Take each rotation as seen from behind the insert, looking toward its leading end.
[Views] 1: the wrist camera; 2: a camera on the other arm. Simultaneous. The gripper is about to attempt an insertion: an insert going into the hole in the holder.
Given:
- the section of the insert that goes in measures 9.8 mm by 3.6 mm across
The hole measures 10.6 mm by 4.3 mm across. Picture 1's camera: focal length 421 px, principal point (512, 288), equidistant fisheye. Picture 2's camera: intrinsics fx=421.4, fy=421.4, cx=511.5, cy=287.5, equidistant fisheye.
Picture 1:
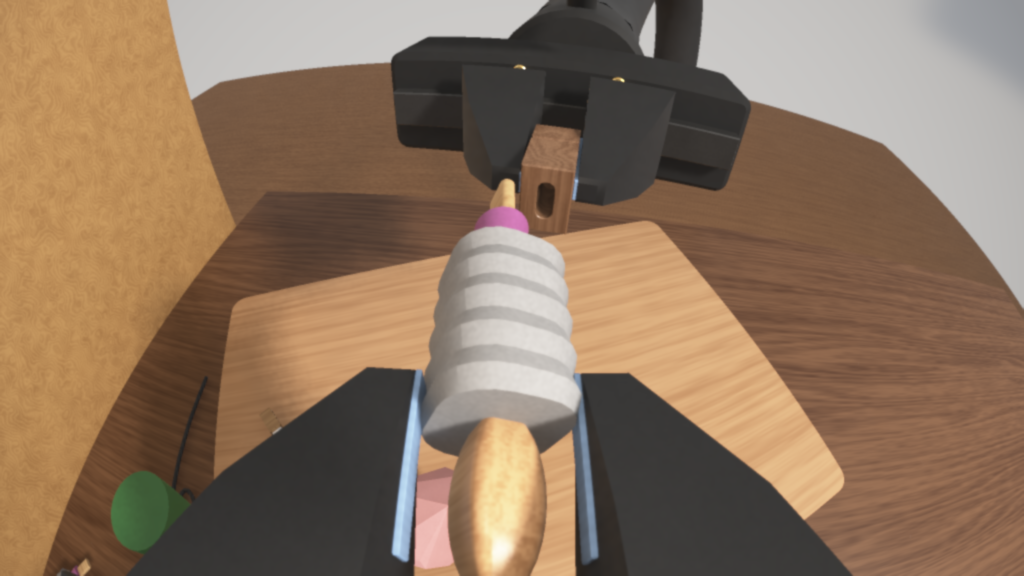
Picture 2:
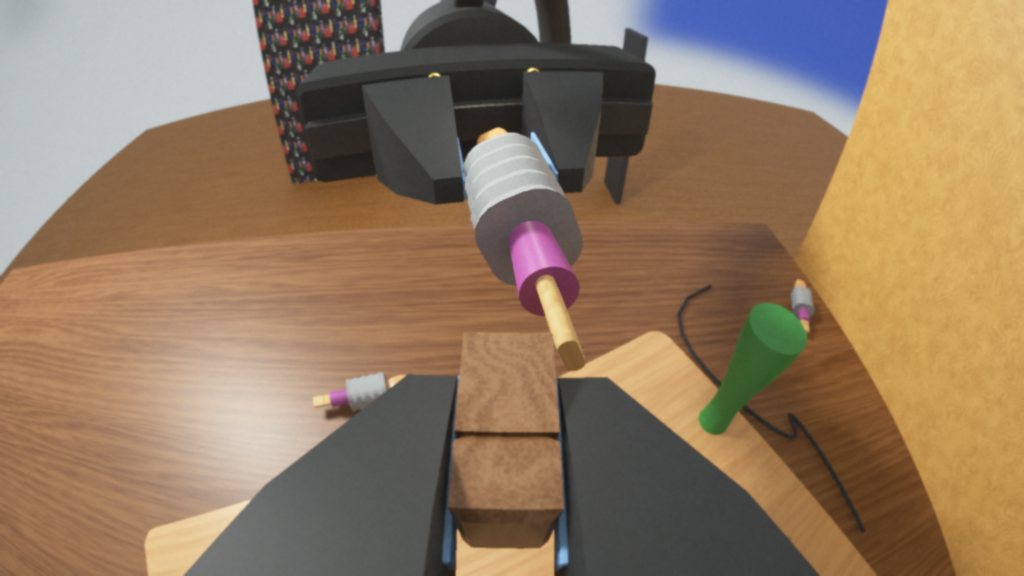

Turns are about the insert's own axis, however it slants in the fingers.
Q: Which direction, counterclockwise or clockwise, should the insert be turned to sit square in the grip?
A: Counterclockwise

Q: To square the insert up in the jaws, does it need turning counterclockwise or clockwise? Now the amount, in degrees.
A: Counterclockwise, 21.7 degrees
